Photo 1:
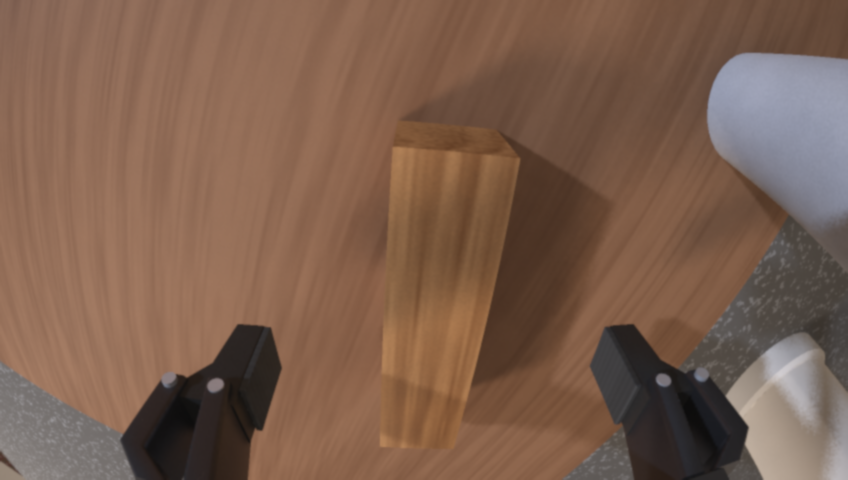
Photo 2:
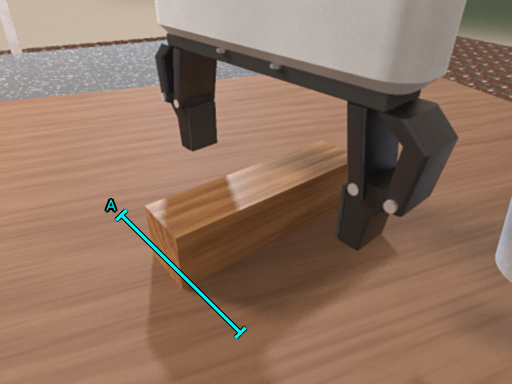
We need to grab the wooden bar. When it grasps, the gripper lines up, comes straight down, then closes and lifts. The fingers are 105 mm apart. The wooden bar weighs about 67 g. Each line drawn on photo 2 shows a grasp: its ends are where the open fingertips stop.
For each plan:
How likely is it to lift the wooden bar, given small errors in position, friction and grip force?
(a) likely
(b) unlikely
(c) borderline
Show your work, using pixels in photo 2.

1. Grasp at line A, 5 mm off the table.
Open fingertips: (121, 215) and (240, 332)
Way in: clear.
The fingers overlap it by 25 mm from their tips.
Width at the pads: 30 mm
Once gripped, the pads press on it head-on.
Weight: about 67 g
Center of mass: (263, 202), 58 mm horizontally from the middle of where it's gripped
The pads can hold that.
Answer: a
